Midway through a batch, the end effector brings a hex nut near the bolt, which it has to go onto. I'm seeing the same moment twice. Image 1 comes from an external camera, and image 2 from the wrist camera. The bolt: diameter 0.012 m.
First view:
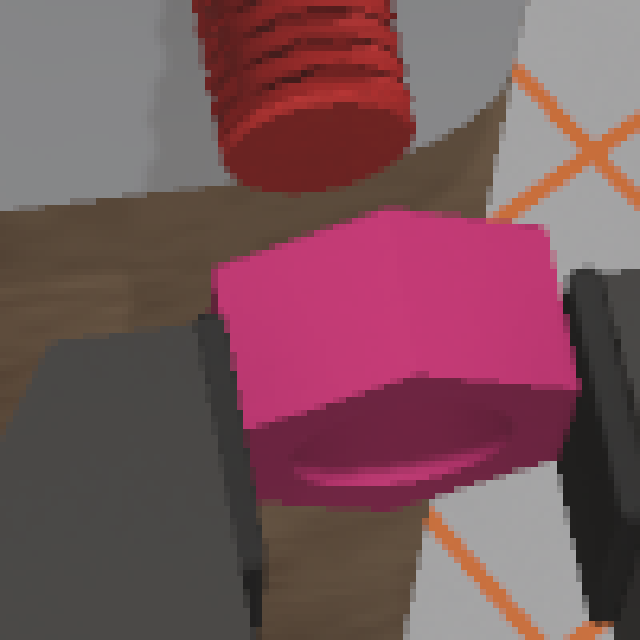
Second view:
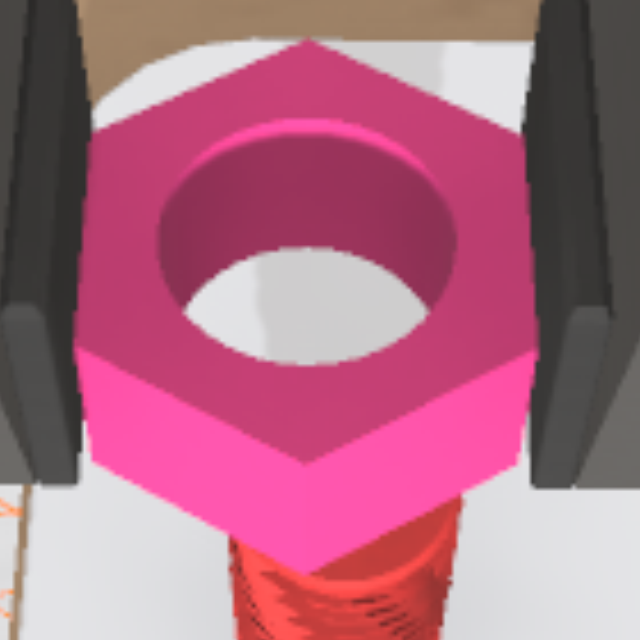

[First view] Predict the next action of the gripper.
Tilt the hex nut's rear end 3° to the near side, pivoting on its leading end. Shift the hex nut 1.6 mm left and 2.5 mm to the near side. Then push it straight on.
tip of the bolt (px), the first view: [319, 149]
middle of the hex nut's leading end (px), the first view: [373, 282]
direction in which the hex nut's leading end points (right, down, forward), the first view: [-0.13, -0.90, 0.42]
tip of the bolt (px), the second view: [345, 477]
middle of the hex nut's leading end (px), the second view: [305, 361]
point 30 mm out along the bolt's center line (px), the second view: [359, 136]
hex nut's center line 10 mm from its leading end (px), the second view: [306, 239]
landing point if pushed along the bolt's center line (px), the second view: [305, 436]
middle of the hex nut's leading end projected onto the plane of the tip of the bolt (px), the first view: [350, 163]

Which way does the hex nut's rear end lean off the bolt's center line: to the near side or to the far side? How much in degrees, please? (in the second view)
far side, 3°

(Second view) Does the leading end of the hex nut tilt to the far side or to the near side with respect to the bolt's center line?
near side

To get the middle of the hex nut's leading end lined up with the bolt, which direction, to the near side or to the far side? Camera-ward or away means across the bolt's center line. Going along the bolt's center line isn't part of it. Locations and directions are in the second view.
near side
